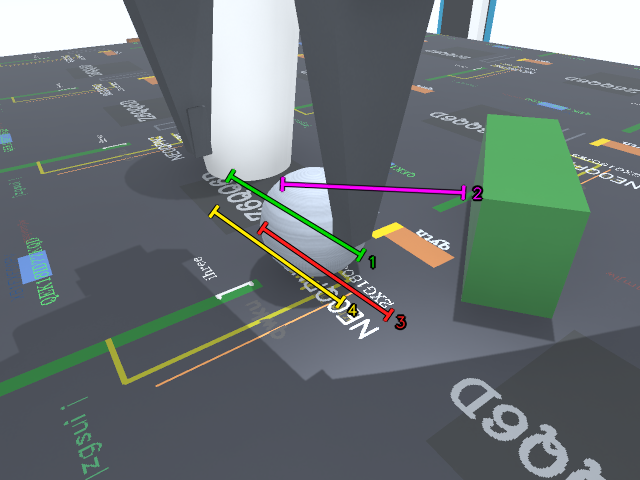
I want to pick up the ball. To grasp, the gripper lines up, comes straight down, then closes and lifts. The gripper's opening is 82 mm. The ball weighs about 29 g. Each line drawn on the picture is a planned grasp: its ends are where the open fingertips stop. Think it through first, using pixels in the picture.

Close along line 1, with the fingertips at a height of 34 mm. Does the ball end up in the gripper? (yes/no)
Open fingertips: (230, 175) and (361, 255)
Way in: clear.
The fingers overlap it by 9 mm from their tips.
They meet a corner or a slope.
That's too steep for friction to hold.
Answer: no
